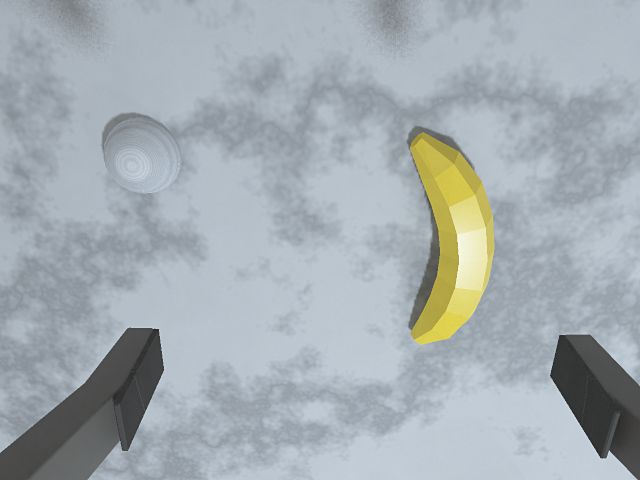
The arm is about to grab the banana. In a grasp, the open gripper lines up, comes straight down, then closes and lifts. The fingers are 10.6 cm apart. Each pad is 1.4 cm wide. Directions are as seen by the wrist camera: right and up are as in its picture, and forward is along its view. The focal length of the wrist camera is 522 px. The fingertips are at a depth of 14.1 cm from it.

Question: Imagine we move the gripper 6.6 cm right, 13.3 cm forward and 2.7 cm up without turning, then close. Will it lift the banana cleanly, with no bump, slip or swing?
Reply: Yes.
